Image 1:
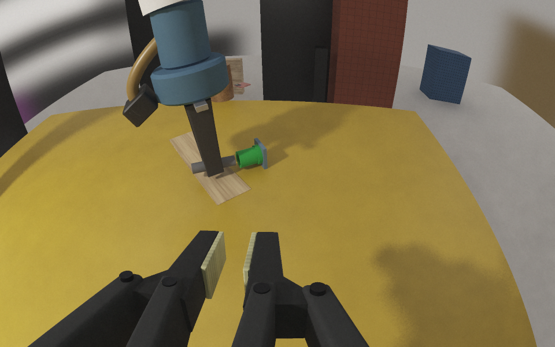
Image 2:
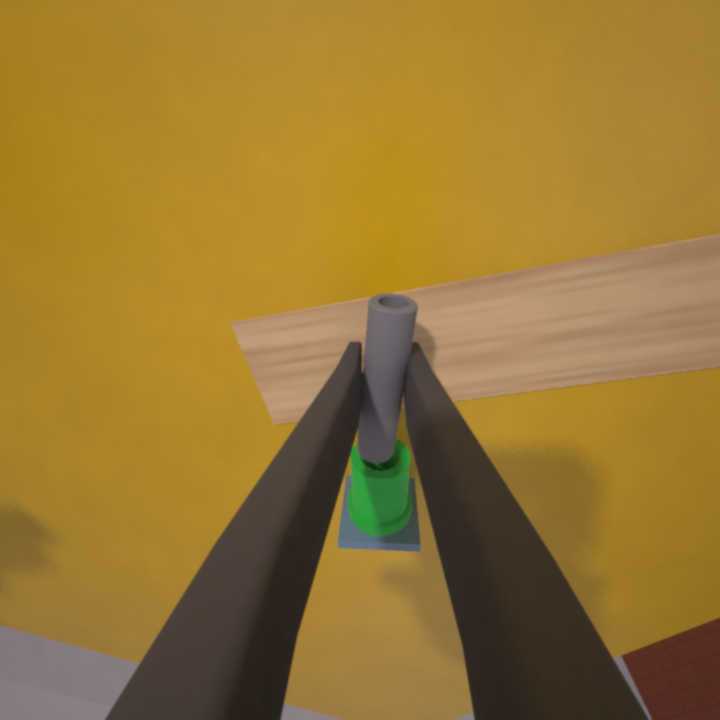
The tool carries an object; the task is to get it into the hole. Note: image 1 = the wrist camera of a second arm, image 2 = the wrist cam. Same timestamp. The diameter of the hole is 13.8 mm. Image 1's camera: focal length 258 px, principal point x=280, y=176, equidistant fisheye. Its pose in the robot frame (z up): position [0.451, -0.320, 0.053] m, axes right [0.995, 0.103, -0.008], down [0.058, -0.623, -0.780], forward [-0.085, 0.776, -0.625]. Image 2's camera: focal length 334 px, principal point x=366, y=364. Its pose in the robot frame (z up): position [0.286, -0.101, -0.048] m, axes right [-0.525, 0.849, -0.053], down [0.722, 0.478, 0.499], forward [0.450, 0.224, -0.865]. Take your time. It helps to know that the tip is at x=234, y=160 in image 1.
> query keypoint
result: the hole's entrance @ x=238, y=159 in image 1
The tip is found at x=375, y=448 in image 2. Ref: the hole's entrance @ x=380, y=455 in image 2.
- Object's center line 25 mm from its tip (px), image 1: x=215, y=163
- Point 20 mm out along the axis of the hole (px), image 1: x=223, y=163
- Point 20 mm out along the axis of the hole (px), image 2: x=380, y=413
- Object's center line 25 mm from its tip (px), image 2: x=382, y=394
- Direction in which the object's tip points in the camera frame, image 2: [-0.07, 0.84, 0.54]
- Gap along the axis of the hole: 5.6 mm
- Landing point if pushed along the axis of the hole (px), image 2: x=375, y=459
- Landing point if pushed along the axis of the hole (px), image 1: x=238, y=159
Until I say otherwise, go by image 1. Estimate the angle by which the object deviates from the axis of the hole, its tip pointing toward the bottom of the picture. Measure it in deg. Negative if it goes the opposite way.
5.0
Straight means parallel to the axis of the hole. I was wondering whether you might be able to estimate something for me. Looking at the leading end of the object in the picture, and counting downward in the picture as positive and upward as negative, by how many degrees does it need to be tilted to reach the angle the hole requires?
-5.0°
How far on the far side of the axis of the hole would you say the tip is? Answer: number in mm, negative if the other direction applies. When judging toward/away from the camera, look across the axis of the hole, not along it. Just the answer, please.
-2.8
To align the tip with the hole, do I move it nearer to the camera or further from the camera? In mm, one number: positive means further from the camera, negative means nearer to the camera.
2.8
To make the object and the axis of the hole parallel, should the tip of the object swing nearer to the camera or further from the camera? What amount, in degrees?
Further, 2.6°
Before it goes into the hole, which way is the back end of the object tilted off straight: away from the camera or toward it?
The back end is tilted 2.6° away from the camera.
